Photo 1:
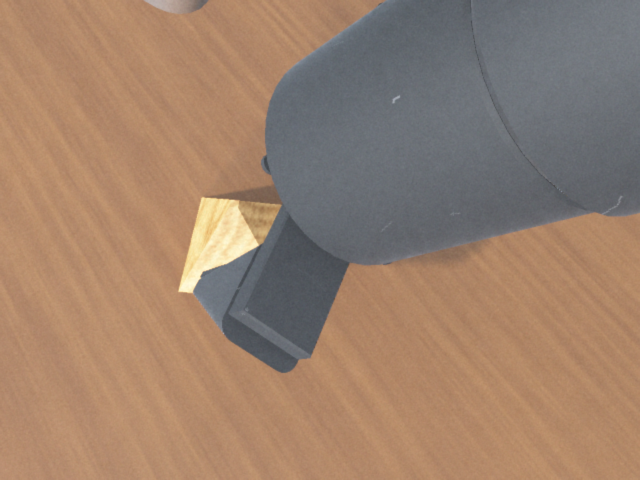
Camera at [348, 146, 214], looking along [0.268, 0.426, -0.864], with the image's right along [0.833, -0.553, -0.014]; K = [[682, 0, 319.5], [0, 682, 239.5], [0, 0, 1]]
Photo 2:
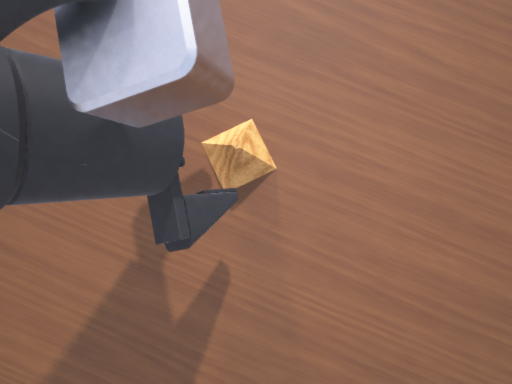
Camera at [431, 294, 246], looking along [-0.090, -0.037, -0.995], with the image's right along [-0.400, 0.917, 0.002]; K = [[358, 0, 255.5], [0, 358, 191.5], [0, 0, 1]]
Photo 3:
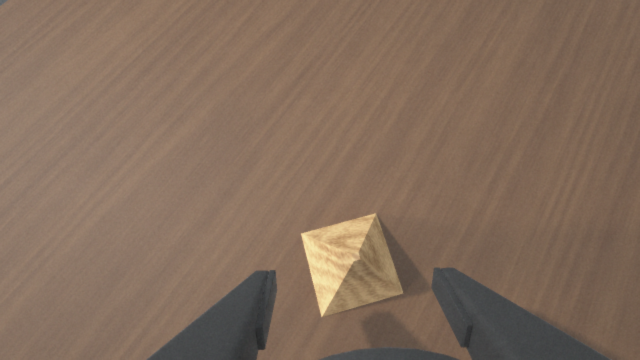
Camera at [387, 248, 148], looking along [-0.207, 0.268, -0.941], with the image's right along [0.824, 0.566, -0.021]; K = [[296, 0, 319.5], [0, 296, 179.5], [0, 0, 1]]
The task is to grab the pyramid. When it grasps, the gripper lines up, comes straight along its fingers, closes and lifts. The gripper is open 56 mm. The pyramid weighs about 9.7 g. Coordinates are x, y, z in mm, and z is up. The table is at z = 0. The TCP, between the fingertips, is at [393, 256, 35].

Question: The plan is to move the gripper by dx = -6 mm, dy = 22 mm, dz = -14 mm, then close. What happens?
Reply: A finger catches its edge, and pushes it aside.
